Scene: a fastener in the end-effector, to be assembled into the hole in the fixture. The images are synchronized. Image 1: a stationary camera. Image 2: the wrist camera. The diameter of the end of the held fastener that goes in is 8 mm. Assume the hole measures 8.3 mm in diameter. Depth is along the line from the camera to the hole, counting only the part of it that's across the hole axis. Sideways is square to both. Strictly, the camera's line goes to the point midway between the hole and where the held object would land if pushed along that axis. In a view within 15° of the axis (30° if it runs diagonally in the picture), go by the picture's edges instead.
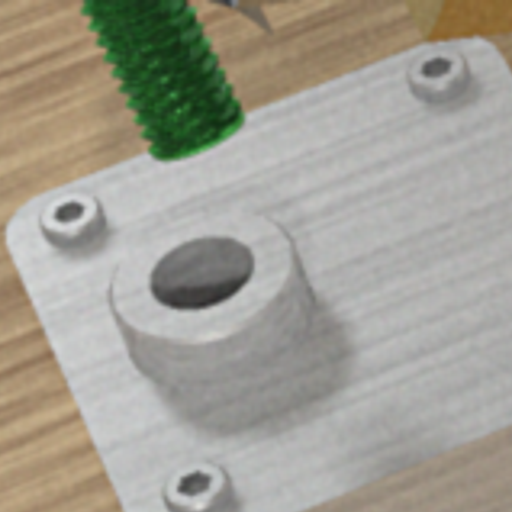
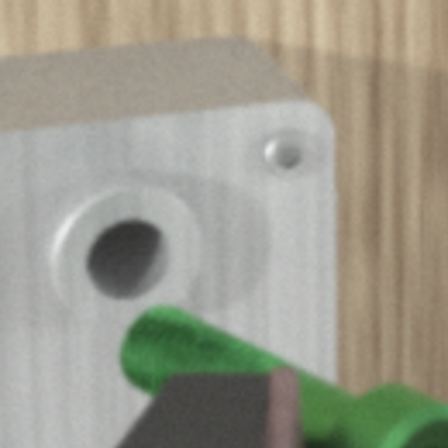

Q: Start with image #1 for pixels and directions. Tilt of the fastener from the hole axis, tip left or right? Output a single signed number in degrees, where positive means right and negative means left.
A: 5

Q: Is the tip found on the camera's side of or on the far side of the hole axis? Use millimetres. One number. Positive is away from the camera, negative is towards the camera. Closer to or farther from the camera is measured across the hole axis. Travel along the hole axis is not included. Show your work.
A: Image #1: tip at [200, 138], hole at [201, 273]
Image #2: tip at [154, 346], hole at [128, 259]
Let g be the gap along the axis, d the offset away from image #1's camera, and s the offset to the right in image #1
s ≈ 3.5 mm
In image #1 it looks 9.3 mm out along the axis: 0.77 g + 0.63 d = 9.3
In image #2 it looks -1.1 mm across the axis (right is positive): 0.91 d - 0.41 s = -1.1
Solving: g = 11.8 mm, d = 0.4 mm
Final answer: 0.4

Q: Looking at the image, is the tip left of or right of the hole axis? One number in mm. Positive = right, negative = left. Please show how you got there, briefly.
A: Tip at [200, 138], hole at [201, 273]
Gap along the axis ≈ 11.8 mm
Pushed straight in, it lands at [244, 254]
Its miss has a component of 46.0 px right
Scale that way ≈ 13.11 px/mm
Offset = 46.0 / 13.11 = 3.5 mm
Final answer: 3.5

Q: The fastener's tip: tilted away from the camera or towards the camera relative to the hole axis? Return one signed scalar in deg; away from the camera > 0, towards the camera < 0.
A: -22
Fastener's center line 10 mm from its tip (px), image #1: [142, 17]
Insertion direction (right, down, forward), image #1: [0.13, 0.64, 0.76]
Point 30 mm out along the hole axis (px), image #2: [195, 406]
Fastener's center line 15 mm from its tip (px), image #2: [252, 398]
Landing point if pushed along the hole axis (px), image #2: [131, 293]
